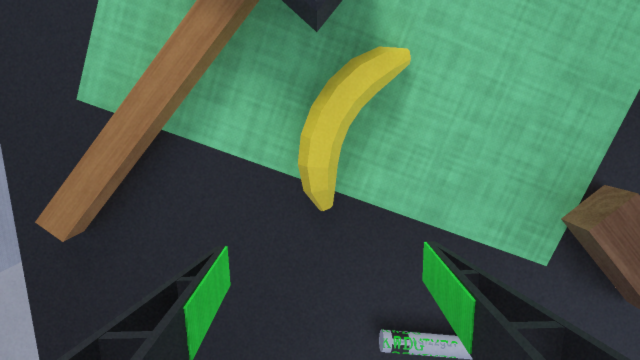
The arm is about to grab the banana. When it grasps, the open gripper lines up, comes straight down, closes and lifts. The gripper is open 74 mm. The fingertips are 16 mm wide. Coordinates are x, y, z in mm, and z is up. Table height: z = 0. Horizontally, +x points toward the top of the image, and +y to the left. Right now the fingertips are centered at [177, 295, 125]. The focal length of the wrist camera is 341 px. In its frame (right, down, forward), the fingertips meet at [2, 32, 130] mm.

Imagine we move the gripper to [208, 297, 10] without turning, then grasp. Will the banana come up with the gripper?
Yes.

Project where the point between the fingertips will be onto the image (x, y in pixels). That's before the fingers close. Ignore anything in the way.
[318, 150]

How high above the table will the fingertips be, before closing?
10 mm
